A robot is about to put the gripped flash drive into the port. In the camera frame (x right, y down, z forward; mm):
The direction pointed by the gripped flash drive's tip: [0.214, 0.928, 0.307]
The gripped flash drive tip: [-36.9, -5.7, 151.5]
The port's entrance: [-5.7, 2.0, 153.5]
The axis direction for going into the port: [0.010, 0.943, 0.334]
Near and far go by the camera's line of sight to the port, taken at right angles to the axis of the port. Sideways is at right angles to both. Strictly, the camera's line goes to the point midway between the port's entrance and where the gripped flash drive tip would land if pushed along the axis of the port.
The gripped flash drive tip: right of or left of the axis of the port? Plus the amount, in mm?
Left, 30.7 mm
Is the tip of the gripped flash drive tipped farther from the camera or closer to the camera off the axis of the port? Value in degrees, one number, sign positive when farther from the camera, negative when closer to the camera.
-3
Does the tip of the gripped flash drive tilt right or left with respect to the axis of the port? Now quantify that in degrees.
Right, 11 deg
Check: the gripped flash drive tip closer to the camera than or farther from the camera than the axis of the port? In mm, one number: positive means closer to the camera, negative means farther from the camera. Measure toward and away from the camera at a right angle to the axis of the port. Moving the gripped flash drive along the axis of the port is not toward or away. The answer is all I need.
-5.3
